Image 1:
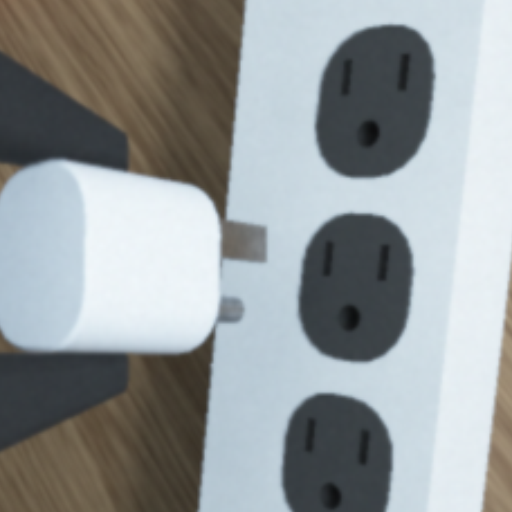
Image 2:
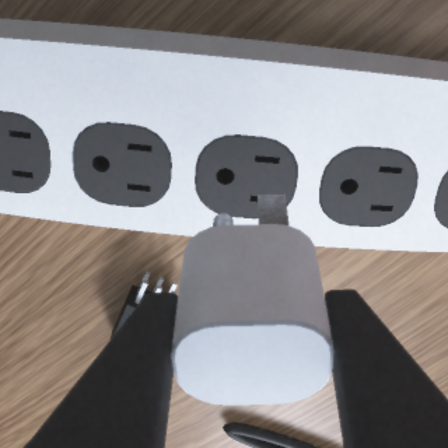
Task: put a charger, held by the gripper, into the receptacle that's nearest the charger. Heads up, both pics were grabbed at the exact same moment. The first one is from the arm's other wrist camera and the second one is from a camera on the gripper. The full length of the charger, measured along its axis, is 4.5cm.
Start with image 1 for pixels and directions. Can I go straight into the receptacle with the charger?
No. Roll the charger 7° clockwise, as seen from its rear end. Move the charger 4.6 mm towards the camera. Then push it straight in.
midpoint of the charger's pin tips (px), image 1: (235, 276)
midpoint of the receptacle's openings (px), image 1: (352, 287)
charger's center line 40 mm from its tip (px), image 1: (62, 259)
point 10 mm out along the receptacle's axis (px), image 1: (320, 285)
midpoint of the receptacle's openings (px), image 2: (246, 178)
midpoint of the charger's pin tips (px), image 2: (249, 220)
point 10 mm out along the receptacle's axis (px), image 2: (246, 196)
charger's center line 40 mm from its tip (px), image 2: (252, 347)
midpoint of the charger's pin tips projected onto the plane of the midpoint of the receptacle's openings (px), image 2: (248, 163)
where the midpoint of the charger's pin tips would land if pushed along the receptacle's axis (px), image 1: (332, 284)
